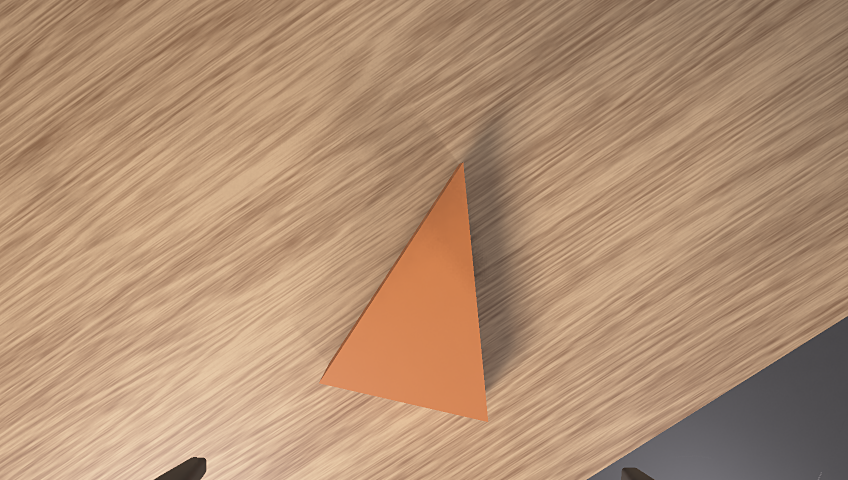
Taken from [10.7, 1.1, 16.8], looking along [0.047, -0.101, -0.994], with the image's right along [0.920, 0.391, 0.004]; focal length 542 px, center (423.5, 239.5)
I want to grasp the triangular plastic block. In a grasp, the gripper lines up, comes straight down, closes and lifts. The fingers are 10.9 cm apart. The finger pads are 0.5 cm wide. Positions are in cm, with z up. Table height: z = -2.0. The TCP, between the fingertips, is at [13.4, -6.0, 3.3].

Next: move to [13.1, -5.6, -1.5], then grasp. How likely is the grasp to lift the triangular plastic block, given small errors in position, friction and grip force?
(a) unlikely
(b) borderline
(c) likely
b
